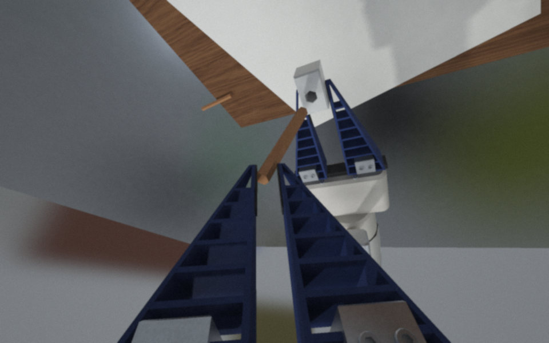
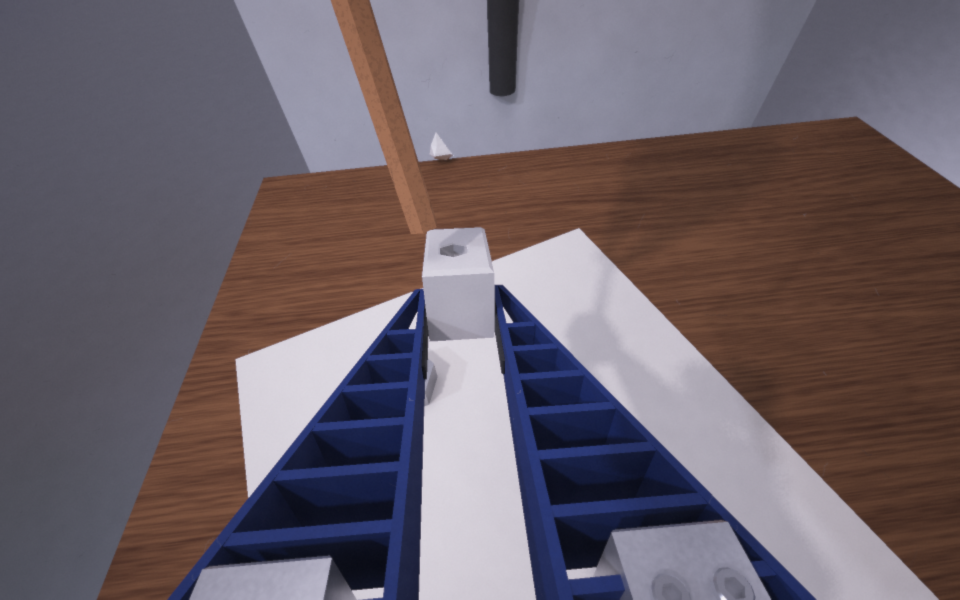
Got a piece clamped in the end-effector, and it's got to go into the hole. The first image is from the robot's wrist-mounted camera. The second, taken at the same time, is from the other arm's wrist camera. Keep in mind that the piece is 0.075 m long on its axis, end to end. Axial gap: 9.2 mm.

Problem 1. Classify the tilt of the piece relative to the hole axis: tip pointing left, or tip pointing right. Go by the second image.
right
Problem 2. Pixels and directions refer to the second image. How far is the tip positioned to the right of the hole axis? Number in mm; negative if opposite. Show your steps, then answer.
Tip at x=424, y=228, hole at x=453, y=249
Gap along the axis ≈ 9.2 mm
Pushed straight in, it lands at x=427, y=259
Its miss has a component of 26.9 px left
Scale that way ≈ 3.48 px/mm
Offset = 26.9 / 3.48 = 7.7 mm
Answer: -7.7
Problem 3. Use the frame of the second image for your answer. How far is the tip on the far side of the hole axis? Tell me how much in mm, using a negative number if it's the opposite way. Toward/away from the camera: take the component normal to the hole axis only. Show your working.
The second image: tip at x=424, y=228, hole at x=453, y=249
The first image: tip at x=302, y=111, hole at x=311, y=96
Let g be the gap along the axis, d the offset away from the second image's camera, and s the offset to the right in the second image
s ≈ -7.7 mm
In the second image it looks 6.2 mm out along the axis: 0.91 g + 0.41 d + 0.02 s = 6.2
In the first image it looks 10.9 mm out along the axis: 0.39 g - 0.83 d - 0.4 s = 10.9
Solving: g = 9.3 mm, d = -5.1 mm
Answer: -5.1
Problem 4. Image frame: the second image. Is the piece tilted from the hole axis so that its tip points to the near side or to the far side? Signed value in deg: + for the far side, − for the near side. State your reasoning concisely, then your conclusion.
If it were straight, the piece would be seen about 69° from end-on
It's seen about 72° from end-on
Its back end leans 72 - 69 = 3° to the far side, so its tip points to the near side
Answer: -3
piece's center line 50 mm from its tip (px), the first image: x=278, y=151
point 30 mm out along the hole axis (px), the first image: x=308, y=115
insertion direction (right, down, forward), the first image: [0.18, -0.65, 0.74]
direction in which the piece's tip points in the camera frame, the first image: [0.37, -0.65, 0.66]
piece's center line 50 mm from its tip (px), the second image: x=351, y=1
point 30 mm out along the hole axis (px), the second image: x=446, y=141
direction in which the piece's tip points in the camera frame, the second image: [0.23, 0.83, 0.51]
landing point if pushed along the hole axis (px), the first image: x=303, y=106
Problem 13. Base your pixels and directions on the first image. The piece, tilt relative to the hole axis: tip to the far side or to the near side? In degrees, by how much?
near side, 4 degrees
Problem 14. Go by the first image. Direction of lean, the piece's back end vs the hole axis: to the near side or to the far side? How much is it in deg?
far side, 4 degrees
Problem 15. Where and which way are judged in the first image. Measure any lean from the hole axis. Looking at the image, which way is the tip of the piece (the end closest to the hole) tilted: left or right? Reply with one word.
right
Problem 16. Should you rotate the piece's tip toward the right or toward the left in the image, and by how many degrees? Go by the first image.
Toward the left, 11°
